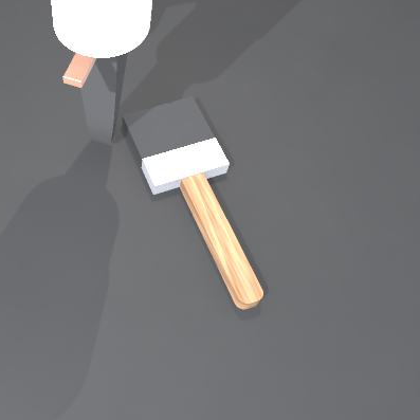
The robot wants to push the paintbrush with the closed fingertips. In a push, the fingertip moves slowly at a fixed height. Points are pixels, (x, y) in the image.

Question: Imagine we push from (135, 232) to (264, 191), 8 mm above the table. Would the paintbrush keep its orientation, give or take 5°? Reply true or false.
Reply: false

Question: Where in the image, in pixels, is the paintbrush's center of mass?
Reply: (188, 174)
